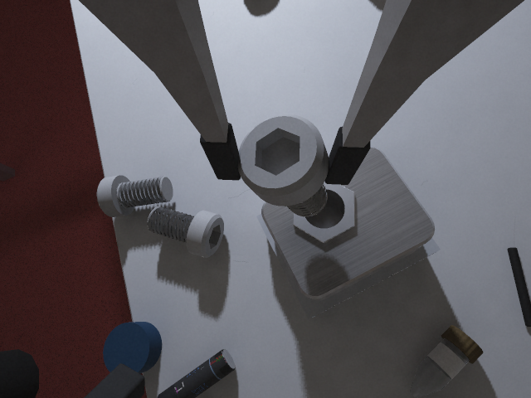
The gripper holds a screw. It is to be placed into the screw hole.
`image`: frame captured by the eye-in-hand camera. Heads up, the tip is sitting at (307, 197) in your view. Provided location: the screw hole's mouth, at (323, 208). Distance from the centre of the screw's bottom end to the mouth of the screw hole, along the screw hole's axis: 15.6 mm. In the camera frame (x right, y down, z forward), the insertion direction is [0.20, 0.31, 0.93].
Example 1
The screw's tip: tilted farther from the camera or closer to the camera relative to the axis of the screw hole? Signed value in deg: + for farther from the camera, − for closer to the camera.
-2
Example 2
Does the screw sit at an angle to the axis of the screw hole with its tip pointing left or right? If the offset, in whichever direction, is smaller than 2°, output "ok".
right
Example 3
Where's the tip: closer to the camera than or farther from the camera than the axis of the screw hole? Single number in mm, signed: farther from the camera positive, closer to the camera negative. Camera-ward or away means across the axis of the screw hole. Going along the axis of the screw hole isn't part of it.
2.2
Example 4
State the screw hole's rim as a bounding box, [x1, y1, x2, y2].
[303, 189, 344, 228]
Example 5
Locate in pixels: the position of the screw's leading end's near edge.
(310, 215)
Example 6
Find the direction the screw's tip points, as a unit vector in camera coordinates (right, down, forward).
[0.32, 0.32, 0.89]
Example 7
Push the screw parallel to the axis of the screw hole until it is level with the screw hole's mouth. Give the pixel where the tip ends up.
(309, 206)
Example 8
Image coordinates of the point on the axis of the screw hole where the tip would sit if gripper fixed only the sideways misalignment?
(322, 199)
